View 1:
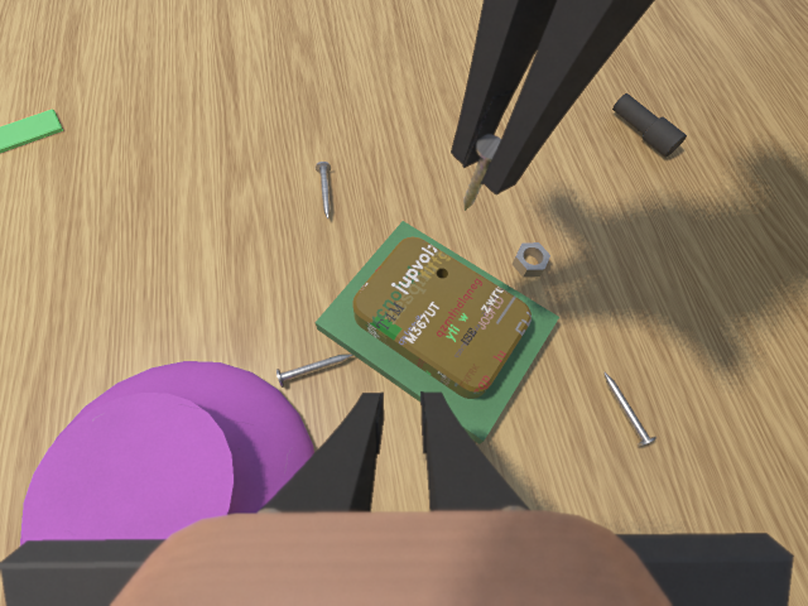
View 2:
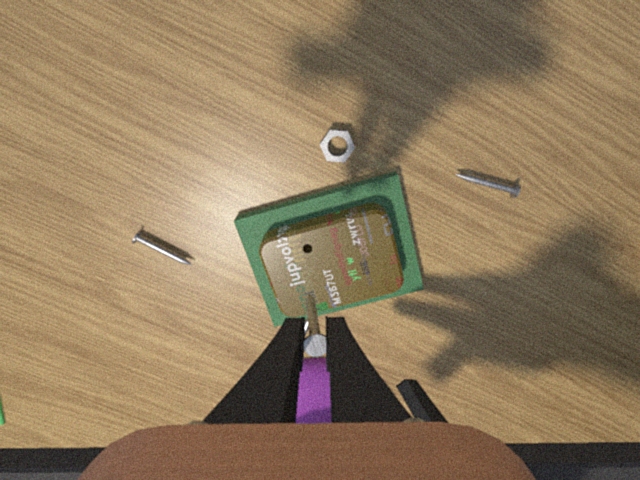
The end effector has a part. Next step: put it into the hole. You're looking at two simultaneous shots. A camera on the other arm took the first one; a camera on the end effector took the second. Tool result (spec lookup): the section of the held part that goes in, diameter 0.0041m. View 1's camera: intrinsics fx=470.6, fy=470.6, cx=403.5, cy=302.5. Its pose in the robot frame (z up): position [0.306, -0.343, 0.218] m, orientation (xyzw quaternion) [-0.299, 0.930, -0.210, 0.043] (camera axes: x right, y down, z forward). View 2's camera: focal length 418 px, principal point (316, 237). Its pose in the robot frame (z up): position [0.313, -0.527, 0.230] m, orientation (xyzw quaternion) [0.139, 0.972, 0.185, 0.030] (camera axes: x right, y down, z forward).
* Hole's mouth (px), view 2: (307, 248)
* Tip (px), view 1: (465, 210)
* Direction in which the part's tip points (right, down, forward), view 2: [-0.08, -0.37, 0.93]
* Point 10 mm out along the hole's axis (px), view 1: (444, 262)
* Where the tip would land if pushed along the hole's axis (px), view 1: (447, 275)
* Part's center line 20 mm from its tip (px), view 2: (313, 320)
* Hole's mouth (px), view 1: (442, 273)
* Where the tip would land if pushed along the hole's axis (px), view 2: (311, 246)

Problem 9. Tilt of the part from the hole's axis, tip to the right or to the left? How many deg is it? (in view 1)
Left, 4°
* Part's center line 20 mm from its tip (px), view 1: (478, 177)
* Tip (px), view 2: (309, 294)

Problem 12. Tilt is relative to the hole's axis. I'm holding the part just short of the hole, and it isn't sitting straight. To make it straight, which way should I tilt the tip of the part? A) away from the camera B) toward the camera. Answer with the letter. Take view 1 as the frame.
B

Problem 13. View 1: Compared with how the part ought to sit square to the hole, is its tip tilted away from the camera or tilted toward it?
Away from the camera

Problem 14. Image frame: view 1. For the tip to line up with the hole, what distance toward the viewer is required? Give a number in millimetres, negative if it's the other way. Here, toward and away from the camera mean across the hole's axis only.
0

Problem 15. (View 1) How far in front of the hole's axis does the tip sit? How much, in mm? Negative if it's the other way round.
0
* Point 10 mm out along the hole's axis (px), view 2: (306, 256)
